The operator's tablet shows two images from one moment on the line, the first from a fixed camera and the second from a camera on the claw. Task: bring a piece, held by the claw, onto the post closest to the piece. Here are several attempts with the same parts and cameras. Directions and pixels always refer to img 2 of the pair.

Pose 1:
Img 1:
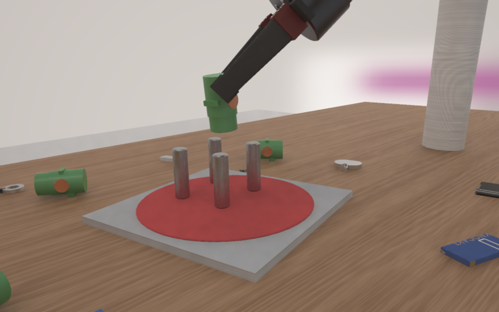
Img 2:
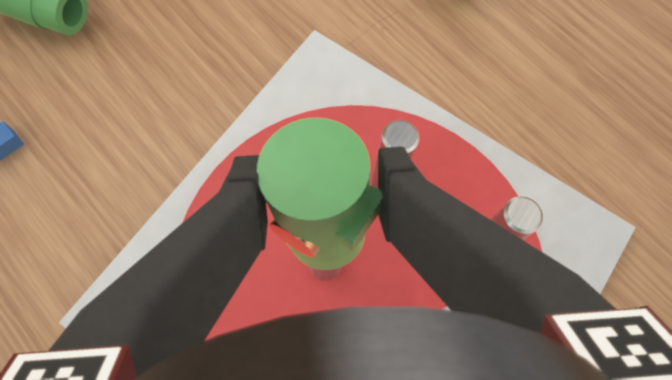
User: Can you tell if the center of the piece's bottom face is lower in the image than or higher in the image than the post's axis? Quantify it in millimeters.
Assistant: lower, 5 mm
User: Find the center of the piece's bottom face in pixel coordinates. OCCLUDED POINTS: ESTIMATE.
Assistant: (326, 232)
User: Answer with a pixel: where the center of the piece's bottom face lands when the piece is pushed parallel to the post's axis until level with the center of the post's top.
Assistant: (326, 249)
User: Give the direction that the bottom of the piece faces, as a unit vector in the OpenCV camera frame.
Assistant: [0.05, 0.40, 0.92]

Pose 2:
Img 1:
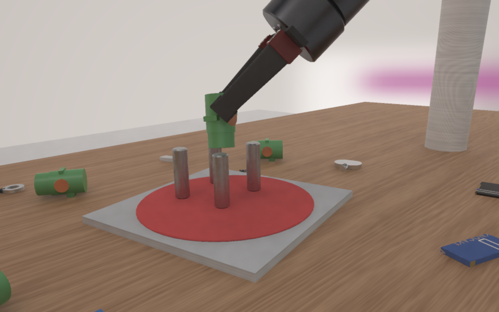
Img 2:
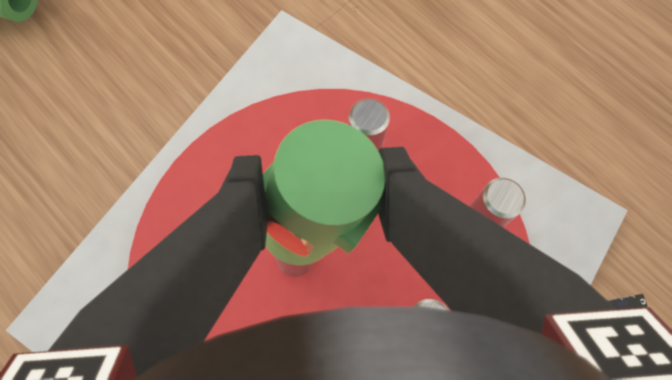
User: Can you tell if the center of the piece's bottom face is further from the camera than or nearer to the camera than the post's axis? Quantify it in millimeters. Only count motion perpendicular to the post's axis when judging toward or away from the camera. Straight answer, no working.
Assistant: nearer, 3 mm
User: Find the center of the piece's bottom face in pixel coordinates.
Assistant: (298, 227)
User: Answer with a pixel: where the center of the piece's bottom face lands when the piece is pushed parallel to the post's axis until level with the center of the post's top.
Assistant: (299, 231)
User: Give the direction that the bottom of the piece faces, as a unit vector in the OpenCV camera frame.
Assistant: [-0.22, 0.34, 0.91]

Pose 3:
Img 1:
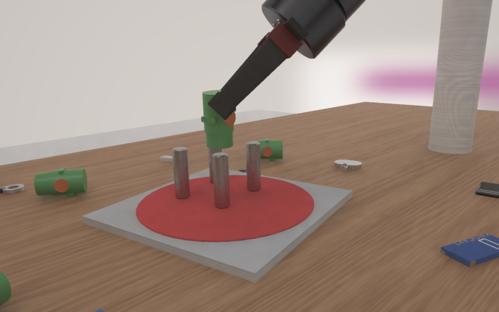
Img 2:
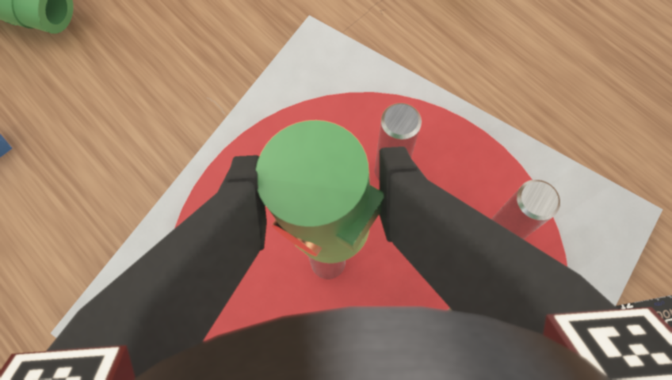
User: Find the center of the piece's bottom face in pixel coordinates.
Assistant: (331, 225)
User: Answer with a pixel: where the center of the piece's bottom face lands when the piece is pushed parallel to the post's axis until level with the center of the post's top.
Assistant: (332, 231)
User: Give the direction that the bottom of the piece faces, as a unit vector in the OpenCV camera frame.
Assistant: [0.09, 0.33, 0.94]

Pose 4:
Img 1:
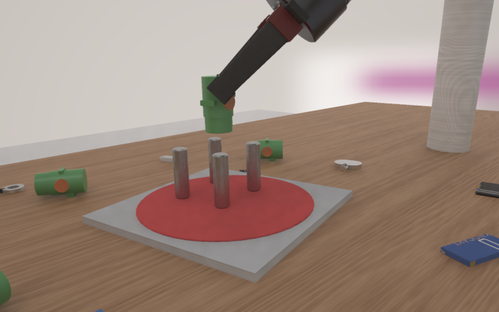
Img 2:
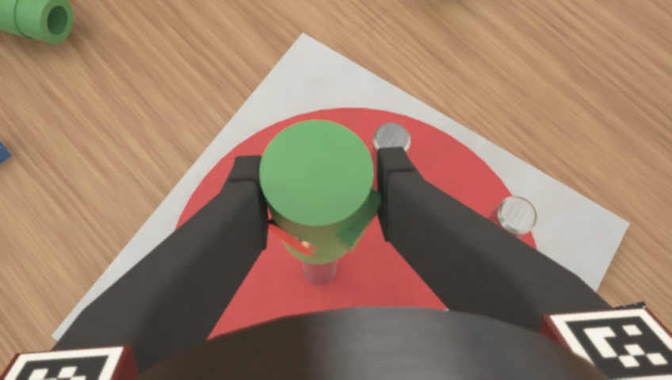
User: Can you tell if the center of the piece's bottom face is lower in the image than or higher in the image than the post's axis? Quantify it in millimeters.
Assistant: 0 mm
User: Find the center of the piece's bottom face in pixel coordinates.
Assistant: (318, 226)
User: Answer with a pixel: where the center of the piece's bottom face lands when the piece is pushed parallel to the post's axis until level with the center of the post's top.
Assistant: (318, 242)
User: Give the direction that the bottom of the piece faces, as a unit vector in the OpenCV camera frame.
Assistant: [-0.02, 0.34, 0.94]

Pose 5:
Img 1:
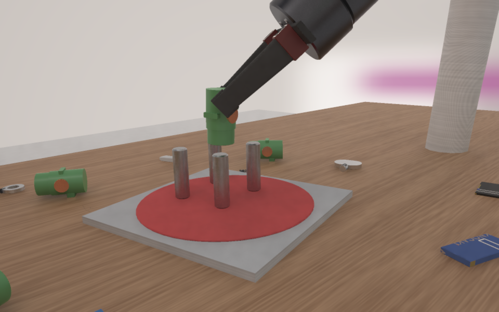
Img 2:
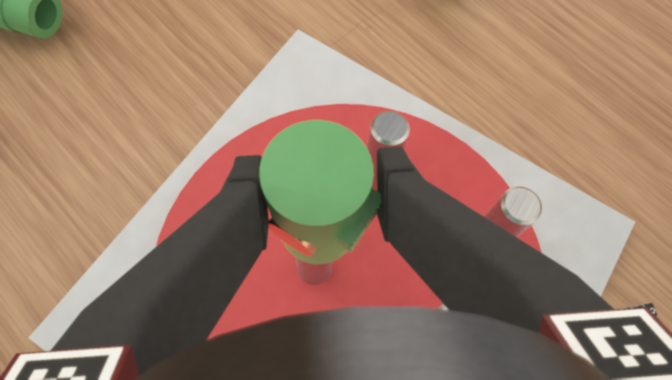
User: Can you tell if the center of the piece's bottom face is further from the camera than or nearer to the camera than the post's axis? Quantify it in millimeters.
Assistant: nearer, 1 mm
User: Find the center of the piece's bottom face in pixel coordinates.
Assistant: (318, 226)
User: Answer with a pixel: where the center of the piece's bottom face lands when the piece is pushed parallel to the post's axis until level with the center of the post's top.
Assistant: (318, 236)
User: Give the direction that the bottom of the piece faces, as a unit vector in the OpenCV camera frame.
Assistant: [-0.02, 0.34, 0.94]
